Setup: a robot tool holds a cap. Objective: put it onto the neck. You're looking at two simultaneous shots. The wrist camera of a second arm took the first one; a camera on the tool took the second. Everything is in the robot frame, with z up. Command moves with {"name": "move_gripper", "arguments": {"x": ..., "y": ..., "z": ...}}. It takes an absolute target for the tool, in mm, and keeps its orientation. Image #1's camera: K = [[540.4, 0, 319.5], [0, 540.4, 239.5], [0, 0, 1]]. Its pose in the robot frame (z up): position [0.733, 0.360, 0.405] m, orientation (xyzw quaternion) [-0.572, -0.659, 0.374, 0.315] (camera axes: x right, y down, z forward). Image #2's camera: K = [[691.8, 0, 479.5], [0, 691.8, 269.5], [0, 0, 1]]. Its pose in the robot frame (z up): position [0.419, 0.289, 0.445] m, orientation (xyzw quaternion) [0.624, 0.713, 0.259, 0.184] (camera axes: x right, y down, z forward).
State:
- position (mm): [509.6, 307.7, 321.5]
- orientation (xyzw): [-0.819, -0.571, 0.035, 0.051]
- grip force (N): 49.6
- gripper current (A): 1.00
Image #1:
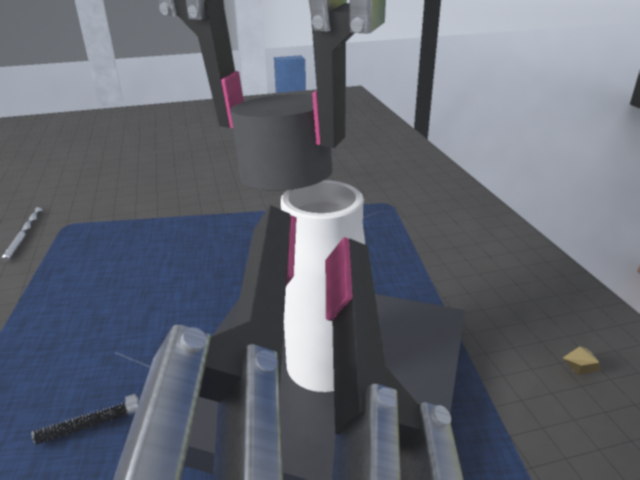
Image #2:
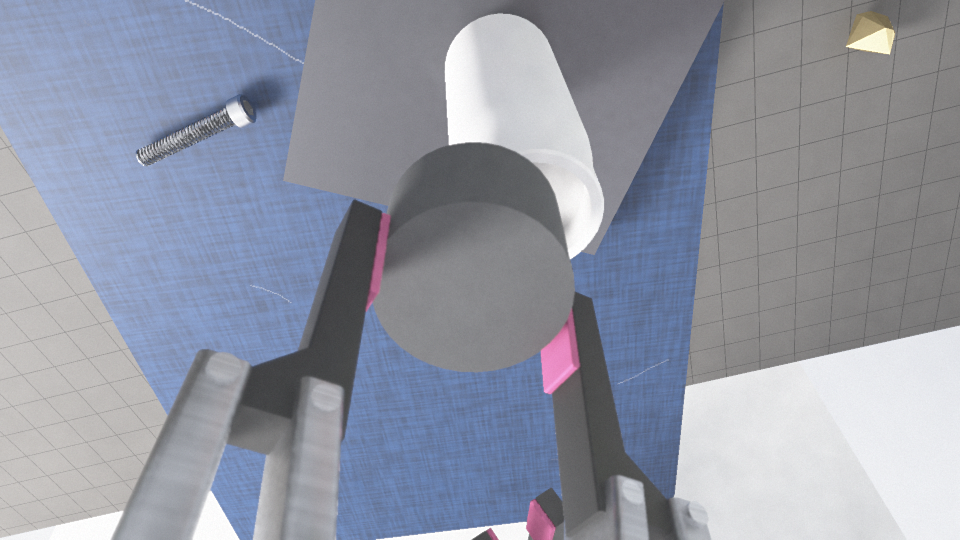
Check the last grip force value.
49.6 N
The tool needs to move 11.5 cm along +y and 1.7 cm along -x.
{"name": "move_gripper", "arguments": {"x": 492.6, "y": 422.7, "z": 321.5}}
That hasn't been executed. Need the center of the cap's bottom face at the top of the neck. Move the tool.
{"name": "move_gripper", "arguments": {"x": 511.8, "y": 324.3, "z": 311.8}}
